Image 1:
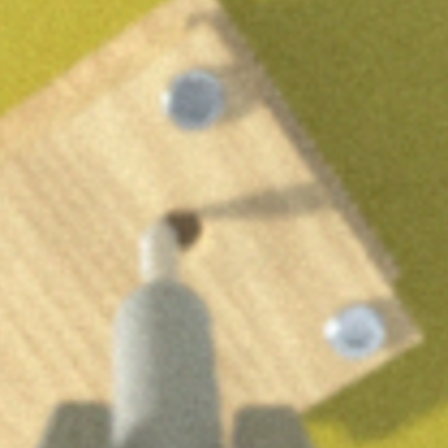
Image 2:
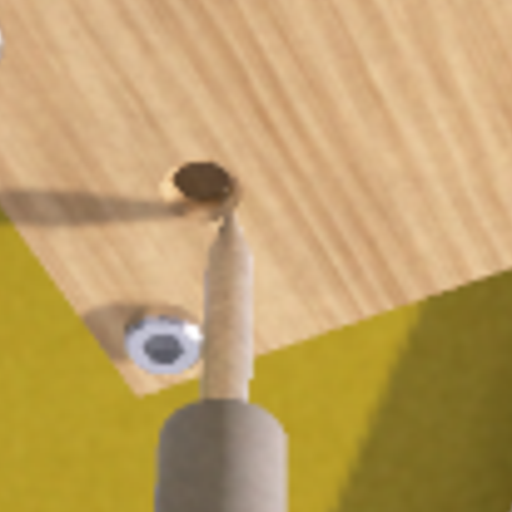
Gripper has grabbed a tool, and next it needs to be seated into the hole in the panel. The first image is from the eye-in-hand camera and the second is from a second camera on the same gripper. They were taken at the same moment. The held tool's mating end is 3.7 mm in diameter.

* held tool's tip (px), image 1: (158, 220)
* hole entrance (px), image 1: (182, 234)
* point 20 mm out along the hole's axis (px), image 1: (188, 314)
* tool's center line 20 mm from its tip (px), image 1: (162, 299)
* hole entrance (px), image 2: (201, 191)
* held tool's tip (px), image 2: (230, 213)
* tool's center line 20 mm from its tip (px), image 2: (224, 387)
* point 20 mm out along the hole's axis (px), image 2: (192, 364)
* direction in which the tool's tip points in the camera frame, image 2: [0.00, -0.78, 0.63]
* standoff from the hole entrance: 0.2 mm
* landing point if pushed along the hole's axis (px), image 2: (230, 212)
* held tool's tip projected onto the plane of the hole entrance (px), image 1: (158, 220)
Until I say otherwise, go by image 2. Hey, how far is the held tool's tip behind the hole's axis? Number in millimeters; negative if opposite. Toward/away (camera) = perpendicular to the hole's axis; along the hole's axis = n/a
+1.9
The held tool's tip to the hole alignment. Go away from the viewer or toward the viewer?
toward
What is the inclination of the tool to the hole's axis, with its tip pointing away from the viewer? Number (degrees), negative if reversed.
0
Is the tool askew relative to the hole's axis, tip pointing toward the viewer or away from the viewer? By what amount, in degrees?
0°
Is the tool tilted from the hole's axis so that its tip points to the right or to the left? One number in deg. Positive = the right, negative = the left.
0
